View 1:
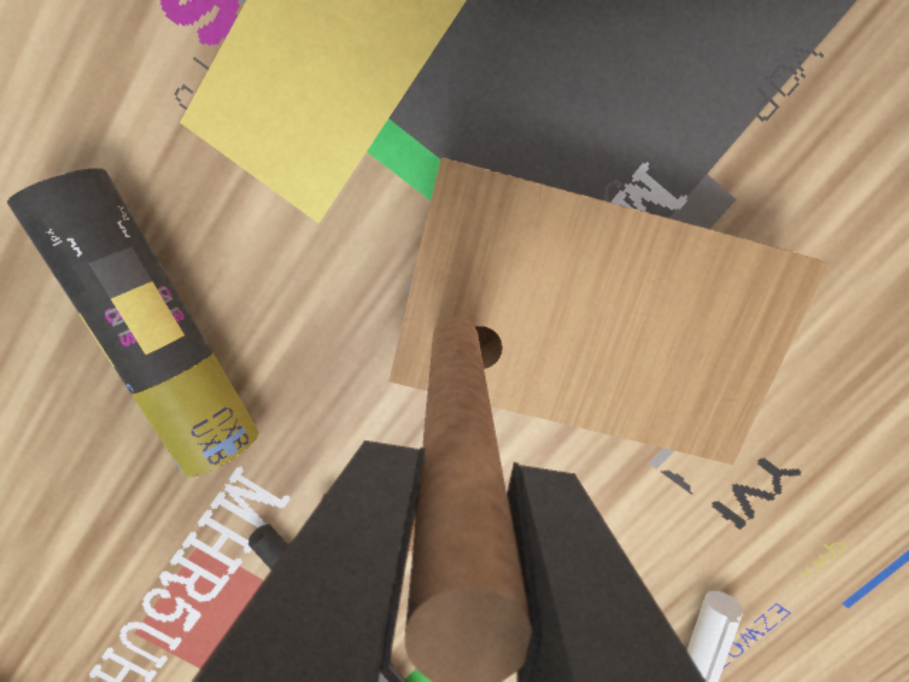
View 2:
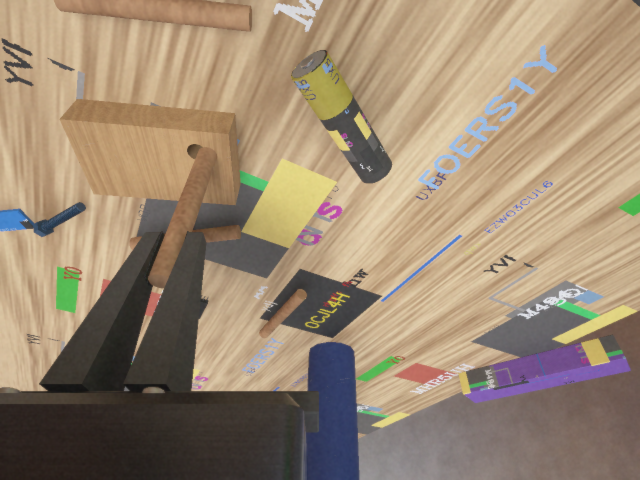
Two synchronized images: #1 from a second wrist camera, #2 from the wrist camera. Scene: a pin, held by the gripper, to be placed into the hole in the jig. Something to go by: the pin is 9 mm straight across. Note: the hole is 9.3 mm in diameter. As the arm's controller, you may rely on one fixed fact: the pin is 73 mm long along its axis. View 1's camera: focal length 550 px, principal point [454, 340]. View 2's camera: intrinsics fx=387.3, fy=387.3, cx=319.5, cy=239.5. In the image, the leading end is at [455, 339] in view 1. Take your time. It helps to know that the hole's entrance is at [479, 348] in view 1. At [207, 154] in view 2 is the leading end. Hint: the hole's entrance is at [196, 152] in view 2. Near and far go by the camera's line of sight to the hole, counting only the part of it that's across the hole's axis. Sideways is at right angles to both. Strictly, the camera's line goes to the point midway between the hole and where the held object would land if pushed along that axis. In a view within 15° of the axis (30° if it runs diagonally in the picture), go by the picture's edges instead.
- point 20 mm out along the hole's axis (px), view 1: [482, 388]
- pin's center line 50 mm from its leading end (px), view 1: [461, 471]
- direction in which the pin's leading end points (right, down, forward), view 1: [-0.01, -0.29, 0.96]
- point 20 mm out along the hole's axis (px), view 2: [186, 179]
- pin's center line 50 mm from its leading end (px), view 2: [178, 233]
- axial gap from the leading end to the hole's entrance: 0.3 mm
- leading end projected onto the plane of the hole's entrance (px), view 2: [207, 154]
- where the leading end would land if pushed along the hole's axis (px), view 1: [455, 338]
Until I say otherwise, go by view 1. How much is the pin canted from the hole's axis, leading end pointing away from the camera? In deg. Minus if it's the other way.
1
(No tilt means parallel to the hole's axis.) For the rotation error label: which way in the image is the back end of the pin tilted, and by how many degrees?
Right, 2°
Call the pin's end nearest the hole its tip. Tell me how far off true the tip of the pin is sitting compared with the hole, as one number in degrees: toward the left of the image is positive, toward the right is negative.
2°
